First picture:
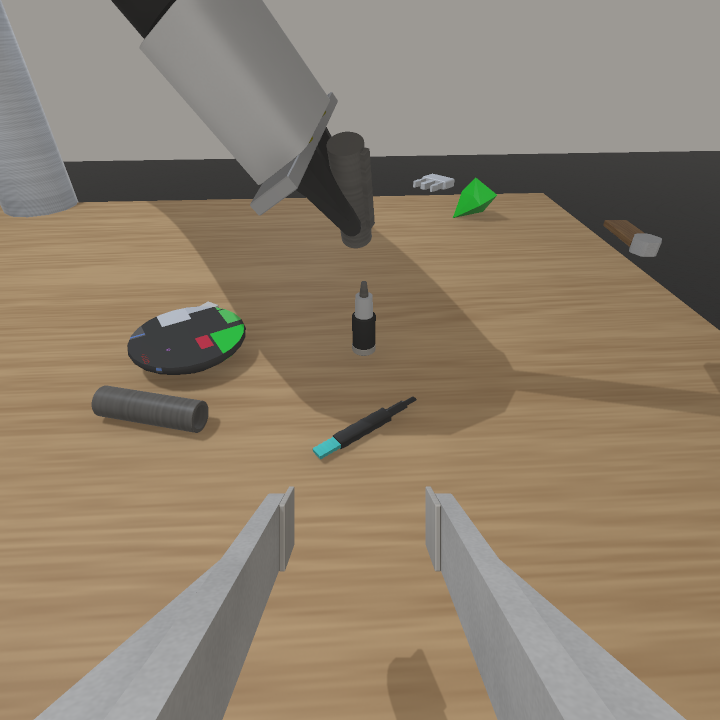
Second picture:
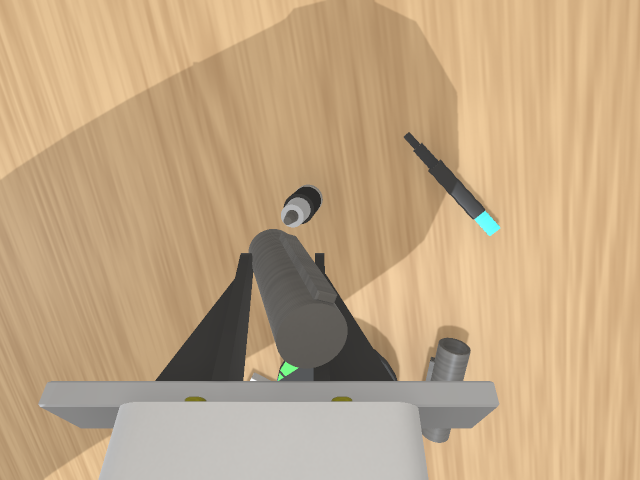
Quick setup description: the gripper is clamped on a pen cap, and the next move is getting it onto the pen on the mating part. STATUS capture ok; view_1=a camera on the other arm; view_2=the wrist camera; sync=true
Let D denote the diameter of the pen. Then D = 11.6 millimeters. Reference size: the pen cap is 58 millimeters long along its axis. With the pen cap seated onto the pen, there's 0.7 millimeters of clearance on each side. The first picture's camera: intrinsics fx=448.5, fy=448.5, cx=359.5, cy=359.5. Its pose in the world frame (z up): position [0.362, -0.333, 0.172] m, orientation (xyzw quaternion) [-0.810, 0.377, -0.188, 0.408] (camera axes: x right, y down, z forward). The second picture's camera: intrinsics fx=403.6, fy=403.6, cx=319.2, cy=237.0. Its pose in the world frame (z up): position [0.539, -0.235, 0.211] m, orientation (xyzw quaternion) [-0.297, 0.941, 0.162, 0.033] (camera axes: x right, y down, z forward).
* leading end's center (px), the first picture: [356, 237]
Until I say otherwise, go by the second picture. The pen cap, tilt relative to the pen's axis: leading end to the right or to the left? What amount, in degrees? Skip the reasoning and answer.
left, 24.7°
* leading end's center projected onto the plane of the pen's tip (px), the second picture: [289, 230]
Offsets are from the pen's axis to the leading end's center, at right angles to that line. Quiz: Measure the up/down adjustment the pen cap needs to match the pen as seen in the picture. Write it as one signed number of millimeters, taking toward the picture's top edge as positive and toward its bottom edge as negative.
+4.0 mm
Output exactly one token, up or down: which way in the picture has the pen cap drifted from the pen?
down
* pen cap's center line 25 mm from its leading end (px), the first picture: [352, 201]
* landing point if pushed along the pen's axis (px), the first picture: [357, 282]
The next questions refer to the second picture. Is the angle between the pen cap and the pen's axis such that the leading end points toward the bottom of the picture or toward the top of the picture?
up
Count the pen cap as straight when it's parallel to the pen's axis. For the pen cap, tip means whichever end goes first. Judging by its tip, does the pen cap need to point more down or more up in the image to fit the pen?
down
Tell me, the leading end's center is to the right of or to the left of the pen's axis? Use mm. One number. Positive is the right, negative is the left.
0.9
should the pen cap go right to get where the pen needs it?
no
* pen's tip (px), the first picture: [363, 282]
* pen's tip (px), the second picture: [287, 221]
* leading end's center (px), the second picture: [272, 251]
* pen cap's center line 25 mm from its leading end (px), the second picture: [285, 279]
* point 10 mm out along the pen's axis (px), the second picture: [281, 227]
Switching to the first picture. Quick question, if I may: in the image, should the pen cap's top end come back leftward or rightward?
It should come back 4.5° rightward.
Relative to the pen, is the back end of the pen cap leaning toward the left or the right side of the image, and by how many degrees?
Toward the left side, 4.5 degrees
